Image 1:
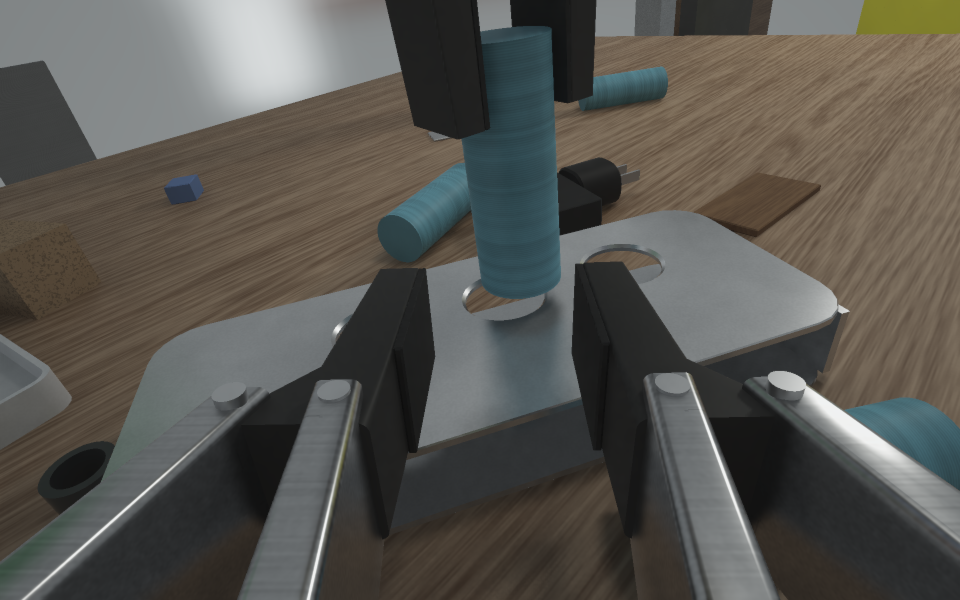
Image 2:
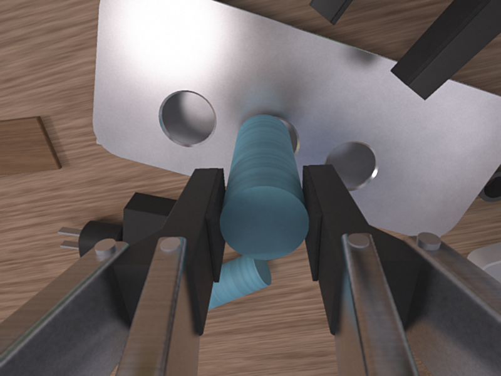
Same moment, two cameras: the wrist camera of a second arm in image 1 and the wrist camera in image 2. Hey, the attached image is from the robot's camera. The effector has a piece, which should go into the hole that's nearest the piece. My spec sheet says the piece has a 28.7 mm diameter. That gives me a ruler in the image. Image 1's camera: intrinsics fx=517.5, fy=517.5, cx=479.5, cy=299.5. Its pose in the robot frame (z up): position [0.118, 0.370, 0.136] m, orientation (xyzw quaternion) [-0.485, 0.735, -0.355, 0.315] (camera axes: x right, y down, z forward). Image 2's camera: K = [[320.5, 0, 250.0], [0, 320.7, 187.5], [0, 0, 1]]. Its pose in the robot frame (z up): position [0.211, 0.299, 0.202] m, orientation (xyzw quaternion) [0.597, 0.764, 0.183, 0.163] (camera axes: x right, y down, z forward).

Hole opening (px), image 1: [504, 294]
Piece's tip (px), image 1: [520, 276]
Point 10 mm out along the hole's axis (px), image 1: [501, 271]
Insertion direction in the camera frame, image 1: [0.12, 0.83, 0.55]
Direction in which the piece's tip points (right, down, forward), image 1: [0.12, 0.83, 0.55]
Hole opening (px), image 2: [271, 144]
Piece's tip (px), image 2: [263, 140]
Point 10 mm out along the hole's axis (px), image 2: [271, 150]
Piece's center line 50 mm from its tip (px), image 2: [263, 184]
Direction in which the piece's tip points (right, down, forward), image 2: [0.03, -0.47, 0.88]
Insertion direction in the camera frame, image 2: [0.03, -0.47, 0.88]
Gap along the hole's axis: 8.0 mm
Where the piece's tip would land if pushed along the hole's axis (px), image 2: [263, 136]
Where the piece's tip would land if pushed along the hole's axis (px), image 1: [522, 295]

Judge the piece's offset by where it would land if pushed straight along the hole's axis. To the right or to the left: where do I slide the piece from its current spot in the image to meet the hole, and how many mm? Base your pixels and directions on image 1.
To the left, 6.6 mm

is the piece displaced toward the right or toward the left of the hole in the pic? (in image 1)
toward the right

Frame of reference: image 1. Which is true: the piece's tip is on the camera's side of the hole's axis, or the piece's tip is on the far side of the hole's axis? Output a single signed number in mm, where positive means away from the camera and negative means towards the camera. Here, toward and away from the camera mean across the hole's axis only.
-1.5
